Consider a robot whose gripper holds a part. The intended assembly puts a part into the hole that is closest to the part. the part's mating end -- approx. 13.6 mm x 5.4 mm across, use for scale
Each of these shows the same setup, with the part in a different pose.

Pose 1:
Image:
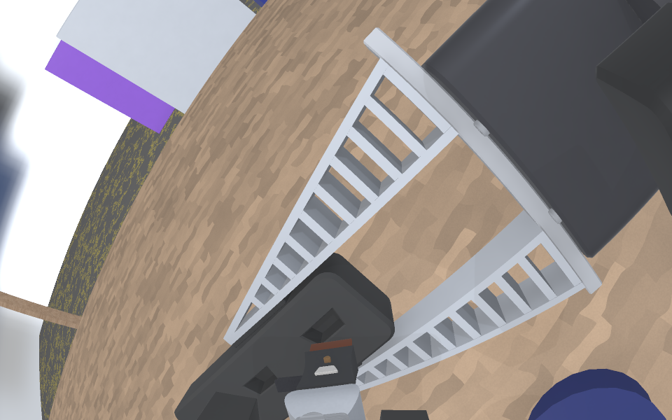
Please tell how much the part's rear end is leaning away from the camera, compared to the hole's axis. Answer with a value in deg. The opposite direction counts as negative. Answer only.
-5

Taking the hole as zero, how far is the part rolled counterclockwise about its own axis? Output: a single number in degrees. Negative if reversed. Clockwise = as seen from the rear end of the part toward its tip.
-36

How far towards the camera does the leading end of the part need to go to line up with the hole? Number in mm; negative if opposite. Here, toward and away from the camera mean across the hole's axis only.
3

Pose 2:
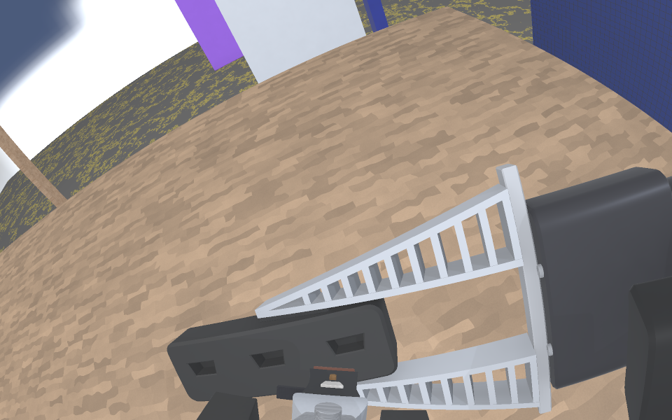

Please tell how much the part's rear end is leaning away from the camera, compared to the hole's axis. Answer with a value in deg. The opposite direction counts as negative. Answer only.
-14

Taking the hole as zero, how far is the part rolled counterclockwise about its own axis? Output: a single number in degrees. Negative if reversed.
-20

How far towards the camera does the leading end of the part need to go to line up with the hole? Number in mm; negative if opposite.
-4

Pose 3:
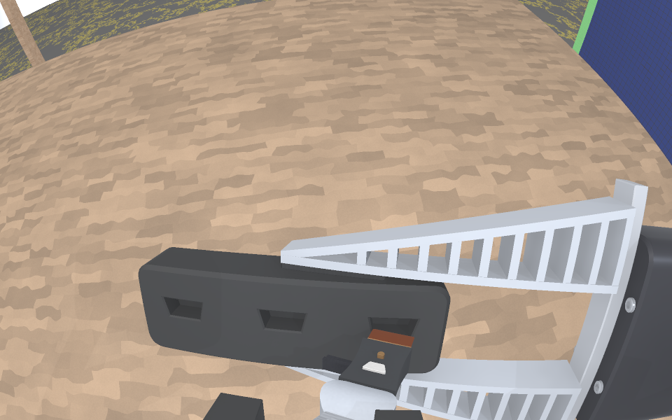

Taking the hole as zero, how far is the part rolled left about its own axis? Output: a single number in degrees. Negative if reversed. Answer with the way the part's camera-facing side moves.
0

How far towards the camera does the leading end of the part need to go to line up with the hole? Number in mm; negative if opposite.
2

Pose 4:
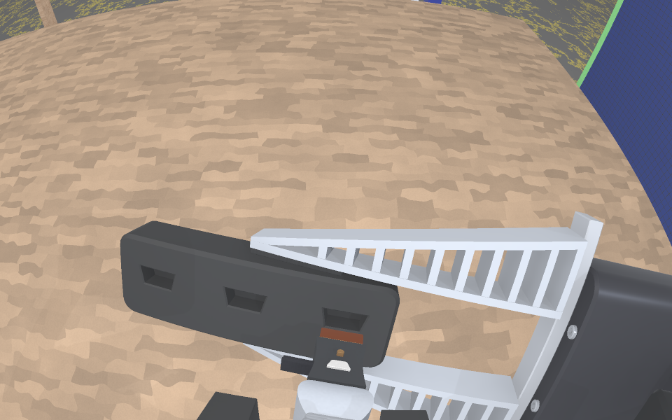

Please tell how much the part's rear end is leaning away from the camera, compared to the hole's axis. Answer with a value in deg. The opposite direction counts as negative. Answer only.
0

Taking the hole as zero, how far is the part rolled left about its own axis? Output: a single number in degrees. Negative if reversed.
0

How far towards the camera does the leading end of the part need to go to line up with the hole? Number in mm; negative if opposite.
0

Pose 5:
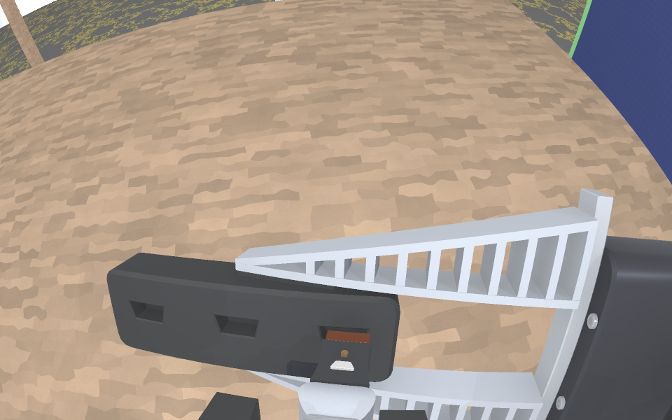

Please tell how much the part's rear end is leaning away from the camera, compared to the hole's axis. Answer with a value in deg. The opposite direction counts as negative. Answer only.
0

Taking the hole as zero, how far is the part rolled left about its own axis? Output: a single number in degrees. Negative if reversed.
0

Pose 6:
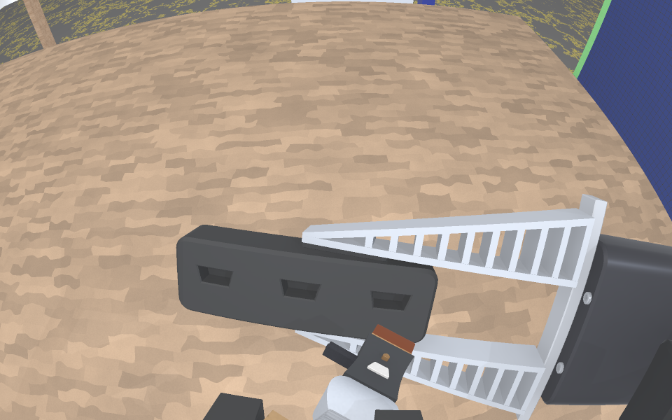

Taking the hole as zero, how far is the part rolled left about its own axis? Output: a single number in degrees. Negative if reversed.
-15

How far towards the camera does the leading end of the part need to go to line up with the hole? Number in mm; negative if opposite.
-3

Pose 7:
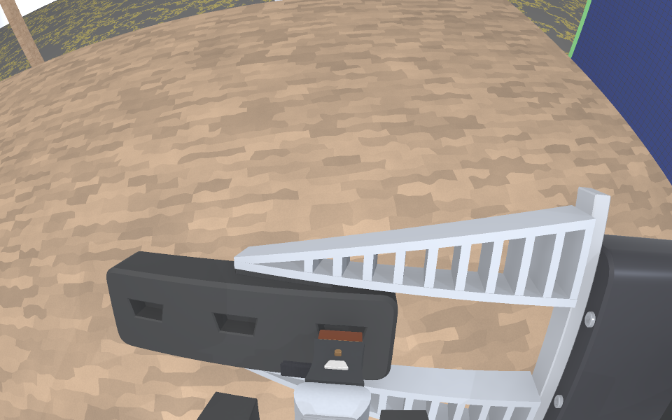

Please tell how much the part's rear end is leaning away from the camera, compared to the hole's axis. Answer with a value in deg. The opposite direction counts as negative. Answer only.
0

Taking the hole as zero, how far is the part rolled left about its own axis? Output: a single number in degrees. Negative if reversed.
0

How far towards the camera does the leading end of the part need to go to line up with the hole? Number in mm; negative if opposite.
0

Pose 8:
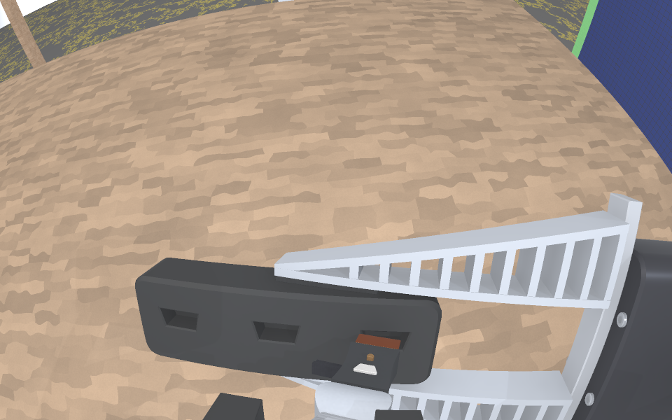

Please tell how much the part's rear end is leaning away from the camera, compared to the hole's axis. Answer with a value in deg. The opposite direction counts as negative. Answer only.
-3

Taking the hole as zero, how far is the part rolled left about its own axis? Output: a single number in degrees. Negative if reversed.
0

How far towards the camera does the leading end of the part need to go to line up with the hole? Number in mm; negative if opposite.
0
